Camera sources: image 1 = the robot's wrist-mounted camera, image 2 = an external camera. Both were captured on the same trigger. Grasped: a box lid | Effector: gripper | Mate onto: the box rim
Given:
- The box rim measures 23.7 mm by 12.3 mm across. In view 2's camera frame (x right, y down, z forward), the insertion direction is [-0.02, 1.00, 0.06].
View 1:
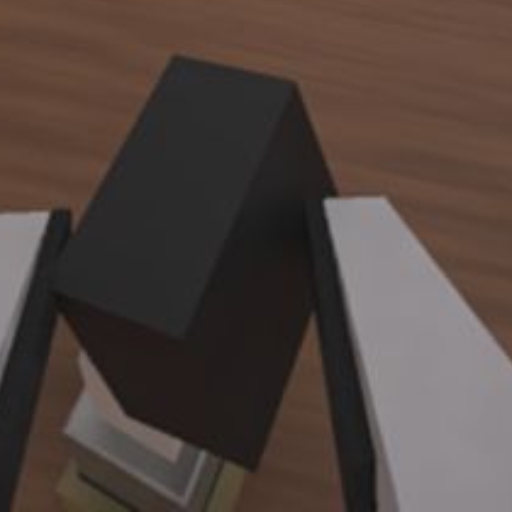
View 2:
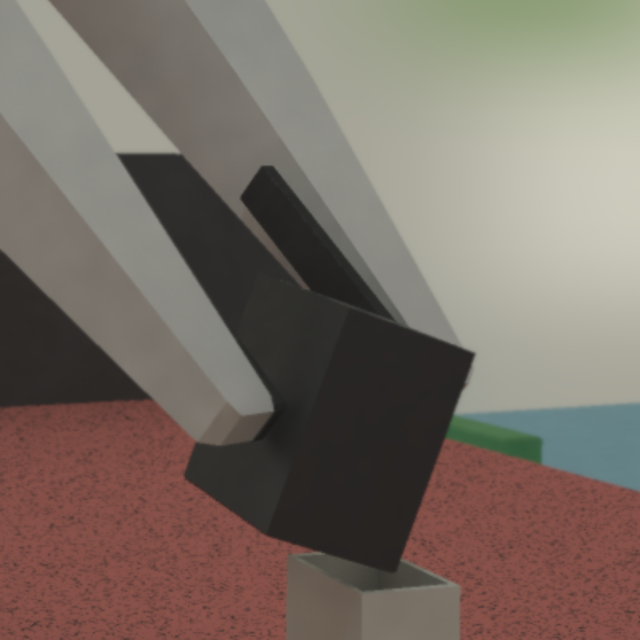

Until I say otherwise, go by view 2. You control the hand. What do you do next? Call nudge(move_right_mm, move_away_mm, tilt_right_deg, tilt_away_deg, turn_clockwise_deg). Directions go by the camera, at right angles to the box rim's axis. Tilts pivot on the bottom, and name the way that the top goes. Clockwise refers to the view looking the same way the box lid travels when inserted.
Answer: nudge(10.2, 3.4, -20, -4, 1)
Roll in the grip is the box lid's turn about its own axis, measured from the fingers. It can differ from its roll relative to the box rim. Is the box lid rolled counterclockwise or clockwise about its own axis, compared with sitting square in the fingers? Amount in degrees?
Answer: clockwise, 28 degrees
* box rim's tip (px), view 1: (169, 282)
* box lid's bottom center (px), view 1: (243, 312)
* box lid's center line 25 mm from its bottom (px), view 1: (181, 186)
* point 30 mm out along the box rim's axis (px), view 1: (158, 182)
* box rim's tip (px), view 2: (370, 569)
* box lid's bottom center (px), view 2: (285, 524)
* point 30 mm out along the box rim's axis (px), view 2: (374, 319)
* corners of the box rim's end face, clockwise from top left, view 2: (287, 554), (378, 547), (460, 585), (362, 594)
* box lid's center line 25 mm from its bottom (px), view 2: (358, 324)
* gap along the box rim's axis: 6.0 mm
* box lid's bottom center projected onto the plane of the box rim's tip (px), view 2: (284, 575)
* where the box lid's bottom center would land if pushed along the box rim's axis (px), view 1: (243, 329)
